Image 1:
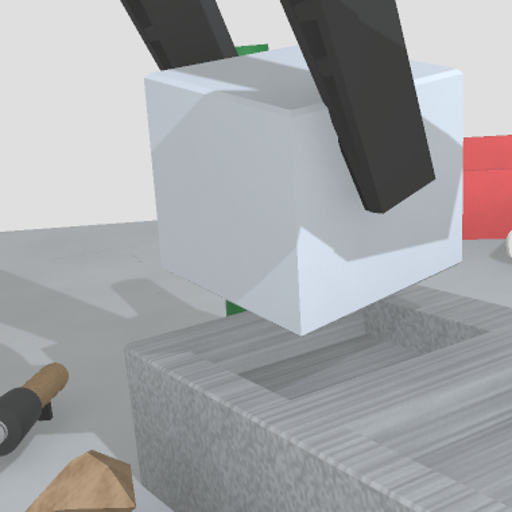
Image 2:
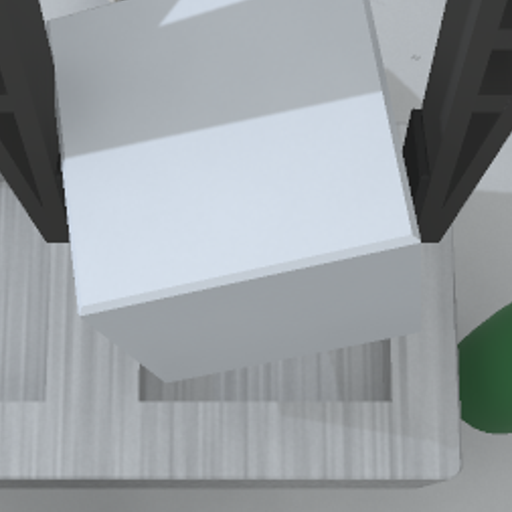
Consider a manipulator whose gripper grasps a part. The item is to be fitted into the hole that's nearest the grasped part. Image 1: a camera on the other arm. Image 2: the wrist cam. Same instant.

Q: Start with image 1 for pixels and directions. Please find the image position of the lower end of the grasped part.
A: (312, 268)
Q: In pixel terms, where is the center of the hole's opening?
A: (331, 339)
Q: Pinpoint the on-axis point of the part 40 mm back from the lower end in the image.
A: (305, 86)
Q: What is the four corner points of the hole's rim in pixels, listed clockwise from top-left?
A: (178, 346), (361, 294), (491, 331), (290, 400)
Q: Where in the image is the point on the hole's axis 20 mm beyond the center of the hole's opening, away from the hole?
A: (322, 249)
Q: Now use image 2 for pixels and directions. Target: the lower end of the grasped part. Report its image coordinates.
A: (270, 240)
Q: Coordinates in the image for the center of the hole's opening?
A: (264, 278)
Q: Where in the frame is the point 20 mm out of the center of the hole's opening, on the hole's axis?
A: (267, 245)
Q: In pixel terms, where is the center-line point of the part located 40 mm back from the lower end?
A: (223, 132)
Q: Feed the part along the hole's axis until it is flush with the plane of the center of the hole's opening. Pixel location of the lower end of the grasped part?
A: (268, 267)
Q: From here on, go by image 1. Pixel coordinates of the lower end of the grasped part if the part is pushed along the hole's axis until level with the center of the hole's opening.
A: (320, 341)
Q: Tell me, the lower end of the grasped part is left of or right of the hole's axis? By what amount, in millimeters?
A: left, 2.4 mm
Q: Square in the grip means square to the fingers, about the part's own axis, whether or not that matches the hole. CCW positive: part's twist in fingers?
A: +9°
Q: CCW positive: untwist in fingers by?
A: -9°
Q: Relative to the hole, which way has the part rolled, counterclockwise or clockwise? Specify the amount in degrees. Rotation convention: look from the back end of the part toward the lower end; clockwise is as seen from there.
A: counterclockwise, 9°
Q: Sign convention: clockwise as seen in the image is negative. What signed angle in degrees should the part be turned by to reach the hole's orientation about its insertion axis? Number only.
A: -9
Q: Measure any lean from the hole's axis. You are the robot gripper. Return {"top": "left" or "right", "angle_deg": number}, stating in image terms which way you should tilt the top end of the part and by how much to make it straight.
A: {"top": "left", "angle_deg": 3}
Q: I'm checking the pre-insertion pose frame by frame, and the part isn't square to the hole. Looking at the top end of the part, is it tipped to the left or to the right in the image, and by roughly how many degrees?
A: To the right, about 3°
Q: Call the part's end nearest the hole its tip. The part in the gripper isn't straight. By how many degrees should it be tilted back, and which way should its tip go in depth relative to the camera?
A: 11°, tip toward the camera
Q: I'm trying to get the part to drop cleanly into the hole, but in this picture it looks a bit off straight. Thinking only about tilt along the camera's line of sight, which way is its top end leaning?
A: Toward the camera
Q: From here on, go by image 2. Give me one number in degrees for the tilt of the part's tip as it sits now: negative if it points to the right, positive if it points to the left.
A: -11°
